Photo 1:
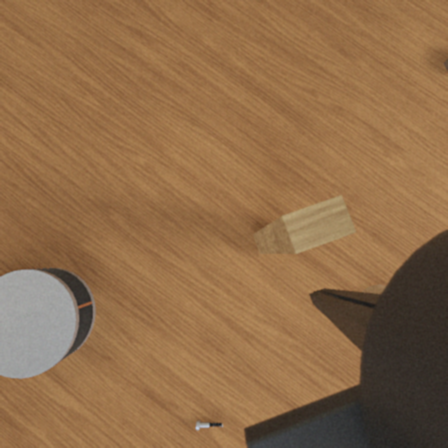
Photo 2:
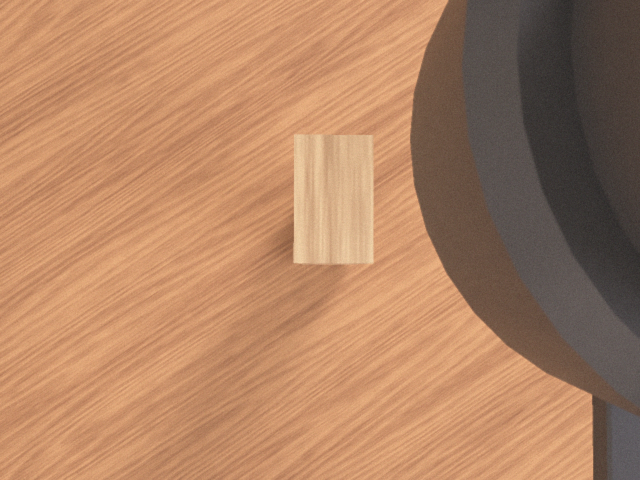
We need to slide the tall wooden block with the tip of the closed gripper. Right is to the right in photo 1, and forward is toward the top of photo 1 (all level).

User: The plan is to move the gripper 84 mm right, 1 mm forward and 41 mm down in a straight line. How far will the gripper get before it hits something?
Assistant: All the way
